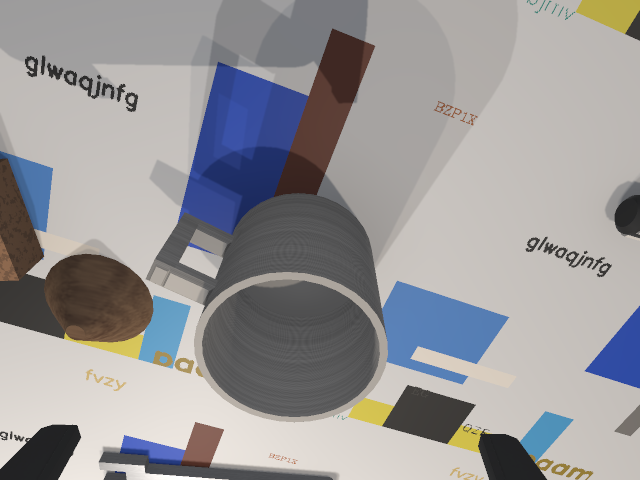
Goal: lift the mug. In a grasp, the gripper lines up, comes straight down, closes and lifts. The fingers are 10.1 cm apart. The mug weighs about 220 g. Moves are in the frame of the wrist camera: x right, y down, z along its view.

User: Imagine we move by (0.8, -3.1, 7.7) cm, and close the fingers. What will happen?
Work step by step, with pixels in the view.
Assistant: Open fingertips: (194, 281) and (437, 286)
Their height above the table: 7.5 cm
Way in: clear.
The fingers overlap it by 0.6 cm from their tips.
They meet a corner or a slope.
That's too steep for friction to hold.
Answer: It slips out as the fingers close.

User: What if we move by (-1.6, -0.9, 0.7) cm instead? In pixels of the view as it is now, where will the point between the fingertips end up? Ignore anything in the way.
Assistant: (223, 391)

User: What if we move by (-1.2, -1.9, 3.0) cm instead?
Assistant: (248, 335)

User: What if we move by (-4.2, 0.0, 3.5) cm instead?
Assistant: (160, 390)

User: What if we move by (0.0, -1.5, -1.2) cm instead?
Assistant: (274, 392)

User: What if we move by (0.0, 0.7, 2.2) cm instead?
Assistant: (285, 426)
